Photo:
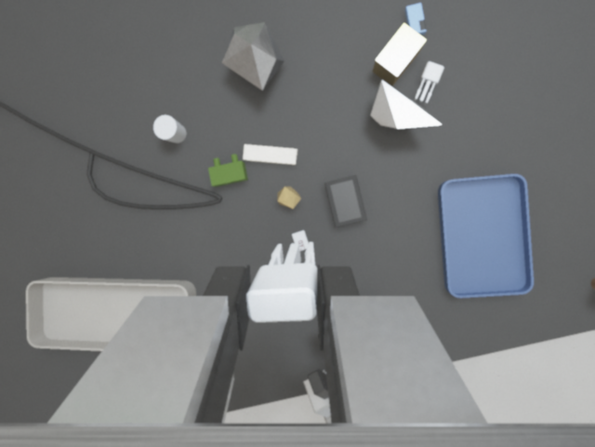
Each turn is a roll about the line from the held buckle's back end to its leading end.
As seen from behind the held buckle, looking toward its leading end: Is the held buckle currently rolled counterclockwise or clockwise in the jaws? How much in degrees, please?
6 deg counterclockwise
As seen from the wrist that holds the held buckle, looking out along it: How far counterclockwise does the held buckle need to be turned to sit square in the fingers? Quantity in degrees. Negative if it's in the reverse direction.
-6
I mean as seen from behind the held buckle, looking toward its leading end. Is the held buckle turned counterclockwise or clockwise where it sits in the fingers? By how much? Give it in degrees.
6 deg counterclockwise
